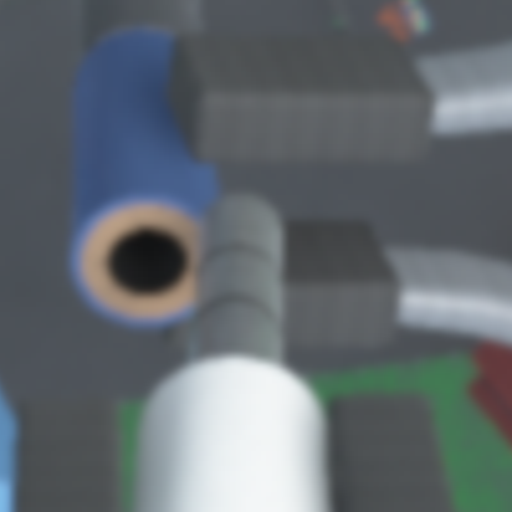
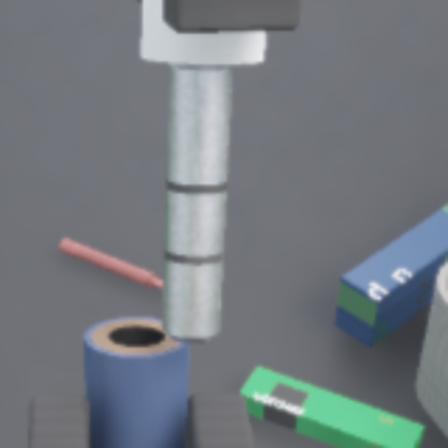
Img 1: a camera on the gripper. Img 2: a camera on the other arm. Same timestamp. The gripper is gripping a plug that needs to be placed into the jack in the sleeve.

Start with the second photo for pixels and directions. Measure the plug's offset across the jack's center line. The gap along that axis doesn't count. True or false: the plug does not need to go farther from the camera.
False

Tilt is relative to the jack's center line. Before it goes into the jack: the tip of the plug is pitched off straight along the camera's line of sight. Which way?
Toward the lens

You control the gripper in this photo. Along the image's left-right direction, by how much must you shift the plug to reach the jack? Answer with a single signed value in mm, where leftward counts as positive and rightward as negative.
+6.0 mm

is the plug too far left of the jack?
no
